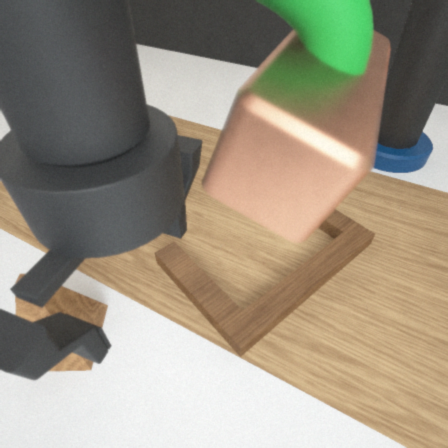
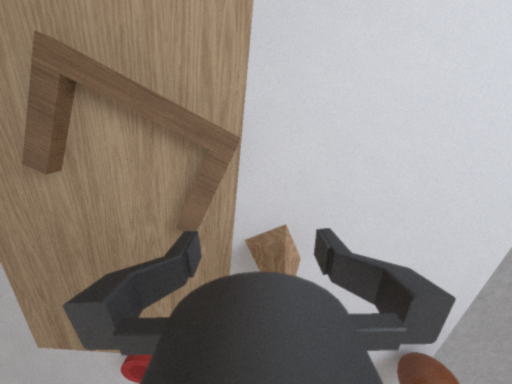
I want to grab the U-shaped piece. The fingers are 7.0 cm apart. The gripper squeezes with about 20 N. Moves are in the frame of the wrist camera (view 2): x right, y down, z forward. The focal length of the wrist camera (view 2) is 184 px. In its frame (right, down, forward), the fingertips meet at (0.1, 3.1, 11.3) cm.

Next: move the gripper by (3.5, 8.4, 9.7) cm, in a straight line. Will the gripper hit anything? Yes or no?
No

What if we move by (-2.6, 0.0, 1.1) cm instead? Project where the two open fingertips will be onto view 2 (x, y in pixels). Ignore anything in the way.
(166, 239) and (270, 237)

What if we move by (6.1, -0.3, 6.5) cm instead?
(283, 221) and (356, 220)

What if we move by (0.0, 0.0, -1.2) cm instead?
(193, 249) and (321, 247)

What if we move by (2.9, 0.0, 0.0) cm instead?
(248, 244) and (362, 241)
